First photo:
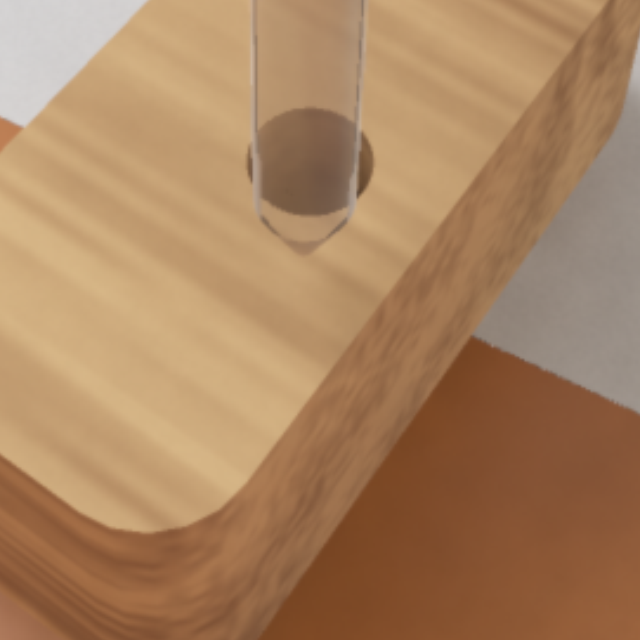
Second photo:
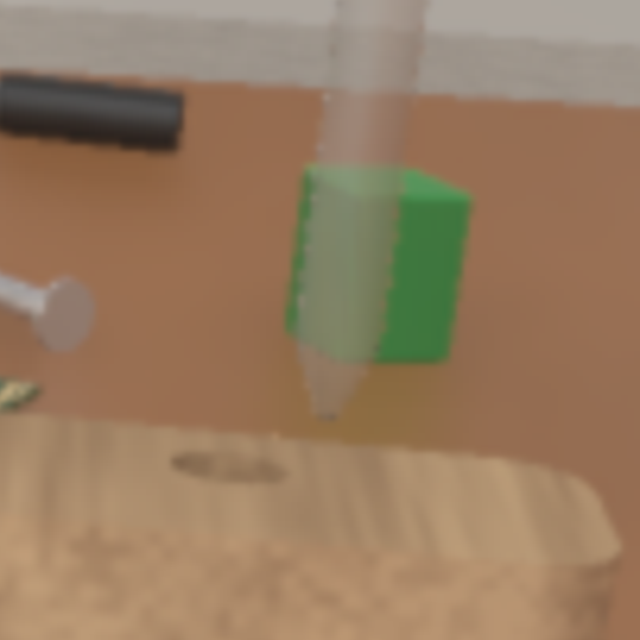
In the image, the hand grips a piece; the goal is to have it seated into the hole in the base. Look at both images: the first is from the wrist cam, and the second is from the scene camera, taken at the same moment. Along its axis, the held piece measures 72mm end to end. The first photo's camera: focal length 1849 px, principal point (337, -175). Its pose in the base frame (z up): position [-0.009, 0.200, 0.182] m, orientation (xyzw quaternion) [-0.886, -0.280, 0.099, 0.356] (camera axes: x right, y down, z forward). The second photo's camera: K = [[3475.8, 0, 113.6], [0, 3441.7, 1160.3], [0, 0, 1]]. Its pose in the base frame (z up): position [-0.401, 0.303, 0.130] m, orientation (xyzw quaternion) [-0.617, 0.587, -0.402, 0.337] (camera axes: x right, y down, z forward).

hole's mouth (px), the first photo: (310, 160)
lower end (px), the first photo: (303, 244)
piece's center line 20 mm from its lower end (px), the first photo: (306, 110)
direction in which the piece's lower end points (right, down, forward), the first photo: [-0.02, 0.69, 0.73]
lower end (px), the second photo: (327, 416)
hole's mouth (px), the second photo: (228, 467)
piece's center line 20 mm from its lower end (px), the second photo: (353, 217)
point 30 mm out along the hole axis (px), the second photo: (264, 163)
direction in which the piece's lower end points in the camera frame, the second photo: [-0.10, 0.89, 0.45]
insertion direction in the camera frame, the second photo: [-0.10, 0.89, 0.45]
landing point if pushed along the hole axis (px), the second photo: (321, 460)
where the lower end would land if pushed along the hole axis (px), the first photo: (303, 271)
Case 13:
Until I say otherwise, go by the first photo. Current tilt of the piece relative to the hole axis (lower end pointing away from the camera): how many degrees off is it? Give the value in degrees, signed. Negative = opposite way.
0.0
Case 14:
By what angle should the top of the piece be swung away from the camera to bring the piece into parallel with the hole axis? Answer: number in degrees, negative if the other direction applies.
0.0
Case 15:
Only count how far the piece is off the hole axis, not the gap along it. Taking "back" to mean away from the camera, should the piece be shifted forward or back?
back
